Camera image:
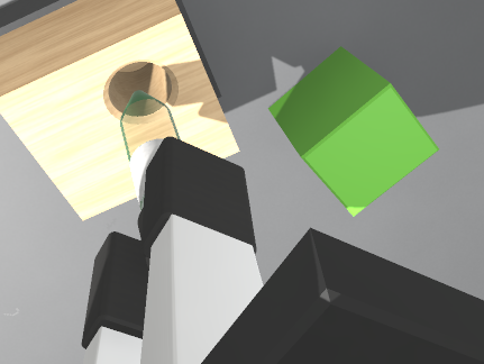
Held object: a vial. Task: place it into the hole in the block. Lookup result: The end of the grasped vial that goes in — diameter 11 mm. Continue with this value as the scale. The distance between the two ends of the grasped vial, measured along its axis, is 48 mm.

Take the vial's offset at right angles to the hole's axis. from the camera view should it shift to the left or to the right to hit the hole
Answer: to the right
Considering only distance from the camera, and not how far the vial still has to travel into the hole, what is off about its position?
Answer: It is too close to the camera
